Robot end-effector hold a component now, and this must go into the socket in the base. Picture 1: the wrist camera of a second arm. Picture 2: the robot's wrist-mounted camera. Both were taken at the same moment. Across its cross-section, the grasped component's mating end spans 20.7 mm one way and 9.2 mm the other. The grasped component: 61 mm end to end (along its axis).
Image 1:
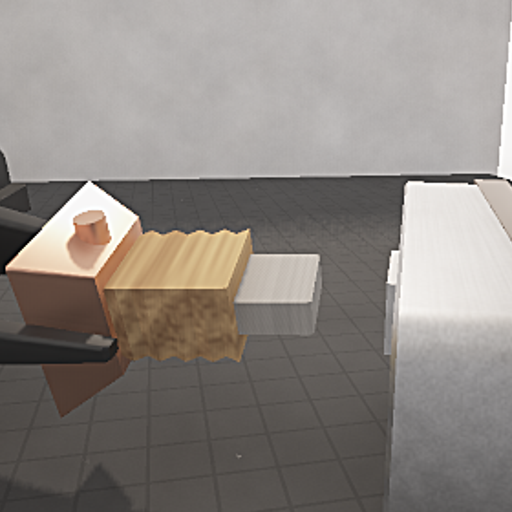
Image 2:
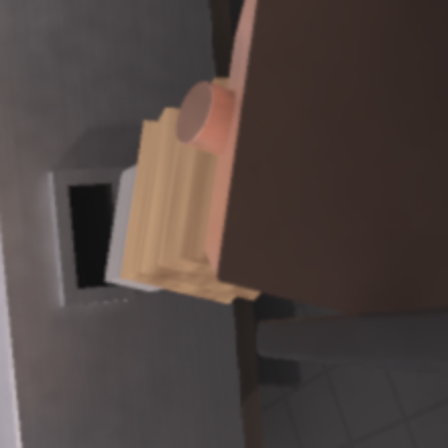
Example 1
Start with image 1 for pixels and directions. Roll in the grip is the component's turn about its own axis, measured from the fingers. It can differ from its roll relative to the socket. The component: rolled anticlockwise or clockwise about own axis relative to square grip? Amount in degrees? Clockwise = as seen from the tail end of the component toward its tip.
Clockwise, 6°
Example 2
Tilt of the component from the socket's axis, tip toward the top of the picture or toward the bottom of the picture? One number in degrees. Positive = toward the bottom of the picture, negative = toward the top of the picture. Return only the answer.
-4
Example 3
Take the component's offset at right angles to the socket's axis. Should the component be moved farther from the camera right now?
No
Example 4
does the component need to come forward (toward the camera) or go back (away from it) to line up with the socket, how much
forward, 1.8 mm
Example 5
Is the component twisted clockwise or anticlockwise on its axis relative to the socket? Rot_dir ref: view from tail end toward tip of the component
Clockwise
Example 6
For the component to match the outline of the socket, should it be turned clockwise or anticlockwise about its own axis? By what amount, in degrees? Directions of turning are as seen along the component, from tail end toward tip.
Anticlockwise, 16°
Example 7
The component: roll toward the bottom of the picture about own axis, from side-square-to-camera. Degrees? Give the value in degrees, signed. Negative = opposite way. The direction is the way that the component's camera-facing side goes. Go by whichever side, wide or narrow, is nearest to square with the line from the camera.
+35
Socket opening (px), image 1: (388, 298)
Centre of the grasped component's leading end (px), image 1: (317, 292)
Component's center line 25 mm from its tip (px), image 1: (215, 293)
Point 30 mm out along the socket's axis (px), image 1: (262, 289)
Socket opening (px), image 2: (94, 235)
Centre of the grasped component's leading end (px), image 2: (133, 232)
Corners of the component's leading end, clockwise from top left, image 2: (121, 176), (161, 187), (146, 289), (105, 279)
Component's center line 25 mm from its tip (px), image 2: (213, 204)
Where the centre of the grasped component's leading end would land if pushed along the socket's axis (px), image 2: (97, 244)
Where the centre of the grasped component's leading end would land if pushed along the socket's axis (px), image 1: (388, 297)
